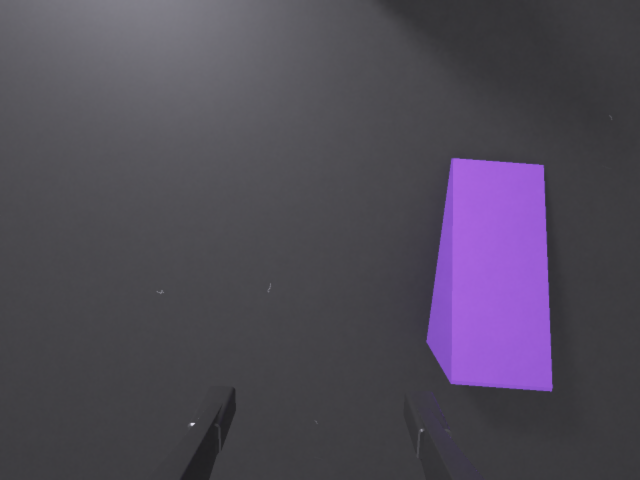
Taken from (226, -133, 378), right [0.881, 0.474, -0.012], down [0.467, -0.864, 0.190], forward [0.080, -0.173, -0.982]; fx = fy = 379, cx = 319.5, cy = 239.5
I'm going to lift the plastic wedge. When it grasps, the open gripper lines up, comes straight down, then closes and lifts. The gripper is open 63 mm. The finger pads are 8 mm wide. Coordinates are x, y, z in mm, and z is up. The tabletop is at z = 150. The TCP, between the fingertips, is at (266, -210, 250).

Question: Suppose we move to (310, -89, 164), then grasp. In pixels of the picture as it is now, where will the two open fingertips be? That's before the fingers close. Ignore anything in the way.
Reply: (439, 166) and (554, 168)

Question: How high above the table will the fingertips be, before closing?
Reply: 14 mm

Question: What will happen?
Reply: The fingers miss it, and close on air.

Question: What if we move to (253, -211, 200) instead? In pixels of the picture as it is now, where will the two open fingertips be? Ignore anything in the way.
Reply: (235, 330) and (360, 333)

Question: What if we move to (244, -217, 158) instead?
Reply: (233, 301) and (336, 304)
